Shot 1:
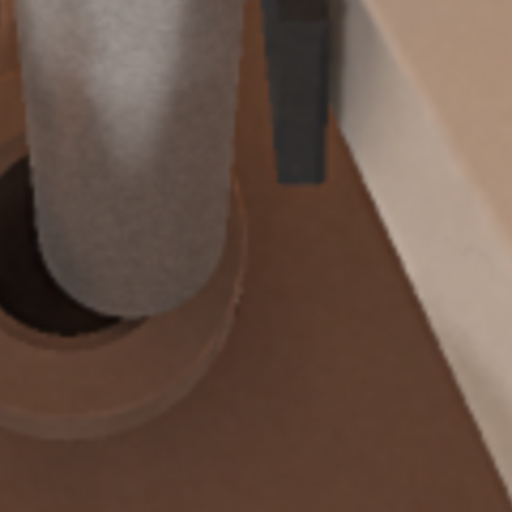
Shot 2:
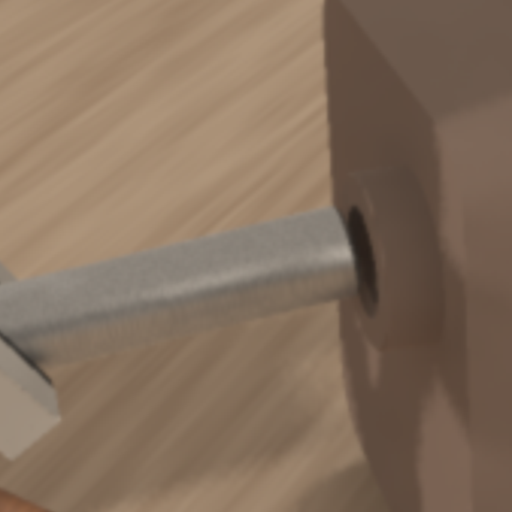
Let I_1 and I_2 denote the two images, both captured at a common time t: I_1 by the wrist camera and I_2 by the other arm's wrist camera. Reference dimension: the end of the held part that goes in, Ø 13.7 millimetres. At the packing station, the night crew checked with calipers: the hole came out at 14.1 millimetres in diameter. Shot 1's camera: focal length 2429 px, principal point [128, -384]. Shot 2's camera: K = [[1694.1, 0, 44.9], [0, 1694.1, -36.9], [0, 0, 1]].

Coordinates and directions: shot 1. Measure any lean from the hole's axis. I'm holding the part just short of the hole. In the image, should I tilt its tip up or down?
Up

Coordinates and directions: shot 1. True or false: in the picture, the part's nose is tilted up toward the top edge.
False

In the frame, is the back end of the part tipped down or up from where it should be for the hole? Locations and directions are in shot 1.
up

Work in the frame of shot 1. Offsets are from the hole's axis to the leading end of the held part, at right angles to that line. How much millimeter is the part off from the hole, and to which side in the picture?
4.6 mm to the right
